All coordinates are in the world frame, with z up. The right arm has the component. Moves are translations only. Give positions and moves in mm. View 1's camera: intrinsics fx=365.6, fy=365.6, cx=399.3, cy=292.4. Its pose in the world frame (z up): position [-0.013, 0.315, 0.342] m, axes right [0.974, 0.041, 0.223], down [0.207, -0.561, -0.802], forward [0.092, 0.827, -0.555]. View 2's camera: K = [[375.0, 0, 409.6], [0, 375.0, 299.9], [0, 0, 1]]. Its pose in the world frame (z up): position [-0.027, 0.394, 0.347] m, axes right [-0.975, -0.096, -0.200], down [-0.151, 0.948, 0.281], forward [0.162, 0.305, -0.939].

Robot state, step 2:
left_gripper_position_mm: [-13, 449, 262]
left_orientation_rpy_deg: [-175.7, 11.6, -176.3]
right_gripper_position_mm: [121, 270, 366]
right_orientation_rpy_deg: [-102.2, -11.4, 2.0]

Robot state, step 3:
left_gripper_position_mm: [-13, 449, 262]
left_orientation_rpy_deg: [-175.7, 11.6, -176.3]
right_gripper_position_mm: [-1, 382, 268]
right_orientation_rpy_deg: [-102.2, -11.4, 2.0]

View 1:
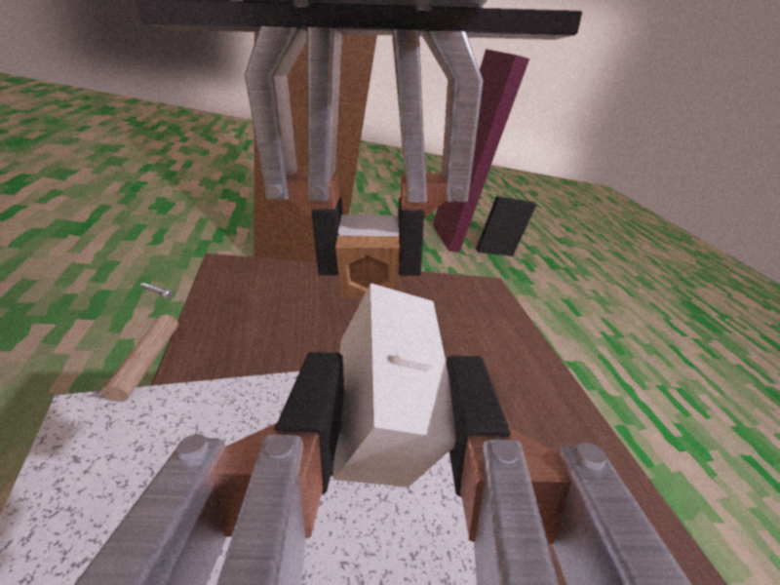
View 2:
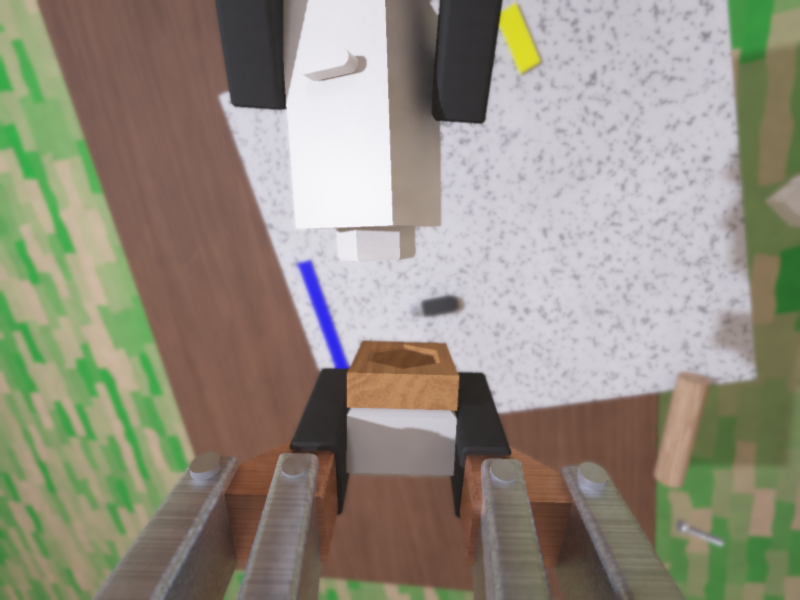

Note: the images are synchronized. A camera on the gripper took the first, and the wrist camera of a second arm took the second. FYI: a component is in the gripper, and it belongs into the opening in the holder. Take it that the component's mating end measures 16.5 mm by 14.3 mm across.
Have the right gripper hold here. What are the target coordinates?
[-1, 382, 268]
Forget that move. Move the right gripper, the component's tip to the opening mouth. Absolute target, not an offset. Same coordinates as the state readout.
[-8, 405, 265]
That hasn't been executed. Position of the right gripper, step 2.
[121, 270, 366]
